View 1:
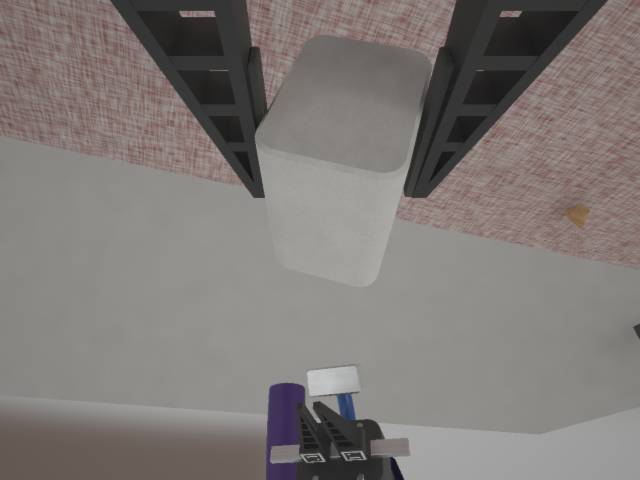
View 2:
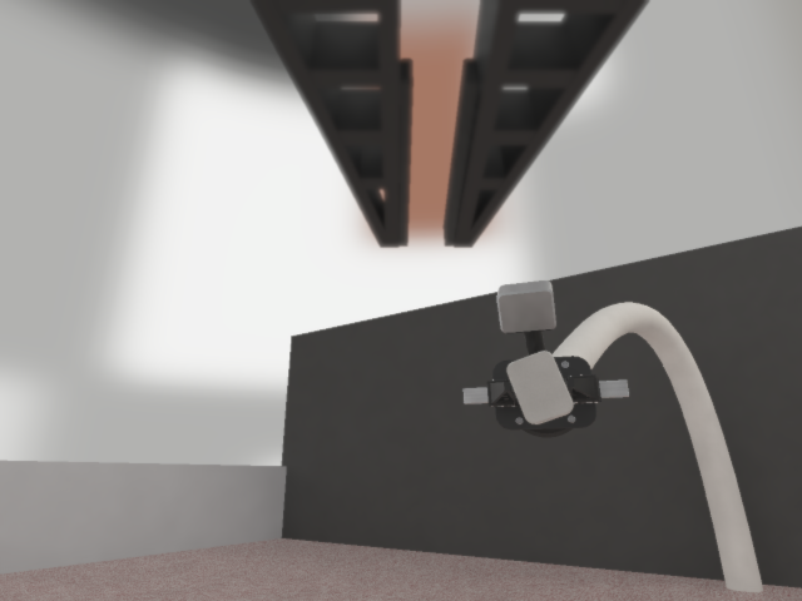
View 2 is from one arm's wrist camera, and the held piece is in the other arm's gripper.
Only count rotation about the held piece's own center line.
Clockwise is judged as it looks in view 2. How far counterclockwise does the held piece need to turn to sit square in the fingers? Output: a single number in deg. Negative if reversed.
-16.7
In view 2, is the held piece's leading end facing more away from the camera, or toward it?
Toward
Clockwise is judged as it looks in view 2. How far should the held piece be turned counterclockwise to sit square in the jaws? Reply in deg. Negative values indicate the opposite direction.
-16.7
